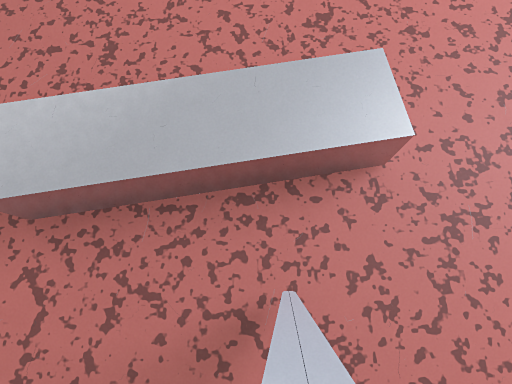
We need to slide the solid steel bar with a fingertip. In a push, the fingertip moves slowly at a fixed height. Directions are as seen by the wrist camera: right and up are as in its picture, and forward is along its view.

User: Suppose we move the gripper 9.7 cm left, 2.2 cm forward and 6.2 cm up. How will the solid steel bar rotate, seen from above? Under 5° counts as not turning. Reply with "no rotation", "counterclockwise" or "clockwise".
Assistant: clockwise
